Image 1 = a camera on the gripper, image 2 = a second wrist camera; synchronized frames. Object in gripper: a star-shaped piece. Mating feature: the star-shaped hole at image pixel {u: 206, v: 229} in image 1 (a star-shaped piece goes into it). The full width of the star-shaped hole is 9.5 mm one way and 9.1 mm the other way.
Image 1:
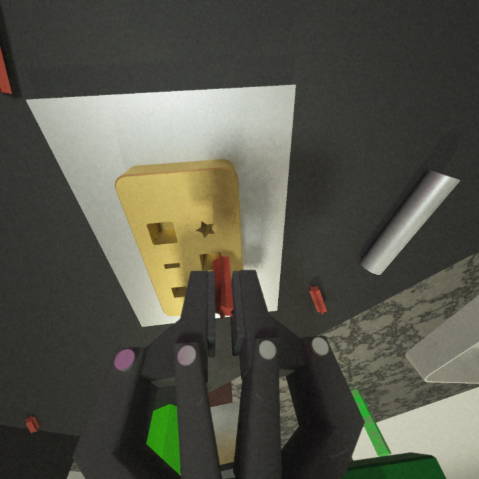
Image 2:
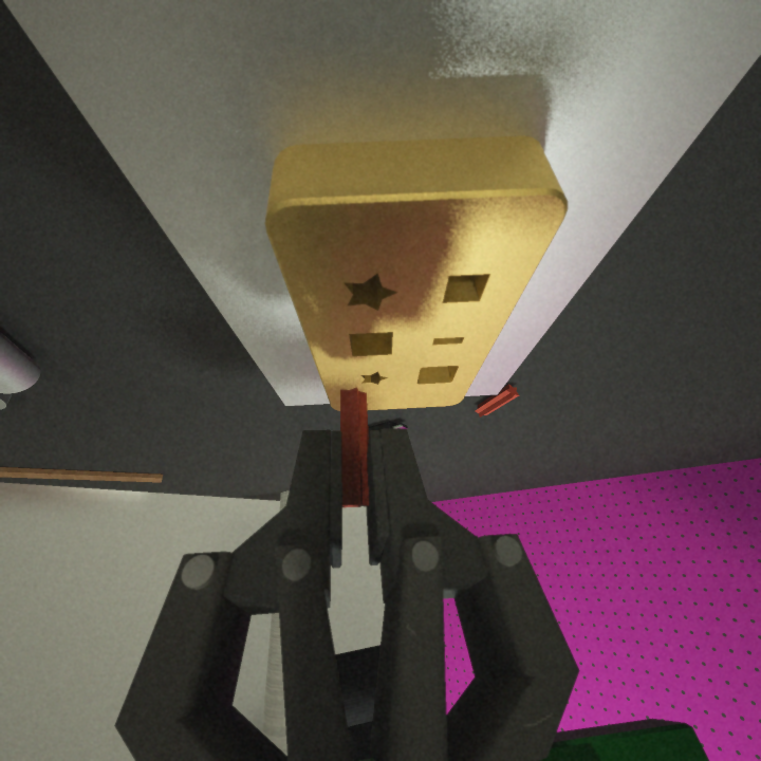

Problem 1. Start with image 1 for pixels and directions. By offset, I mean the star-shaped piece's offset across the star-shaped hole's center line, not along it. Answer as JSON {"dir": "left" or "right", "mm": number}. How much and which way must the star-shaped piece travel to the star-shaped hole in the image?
{"dir": "left", "mm": 7.3}
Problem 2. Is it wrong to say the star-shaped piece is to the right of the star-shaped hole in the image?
No
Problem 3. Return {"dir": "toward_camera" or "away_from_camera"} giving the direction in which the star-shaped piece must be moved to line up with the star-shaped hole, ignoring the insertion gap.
{"dir": "toward_camera"}
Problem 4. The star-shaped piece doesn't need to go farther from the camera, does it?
No, it doesn't.
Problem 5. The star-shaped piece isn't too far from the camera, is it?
Yes, it is.
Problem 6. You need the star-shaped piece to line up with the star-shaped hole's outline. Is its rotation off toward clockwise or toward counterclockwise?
It's off toward clockwise.
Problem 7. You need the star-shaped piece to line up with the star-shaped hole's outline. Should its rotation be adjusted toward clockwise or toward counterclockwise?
It should be adjusted toward counterclockwise.
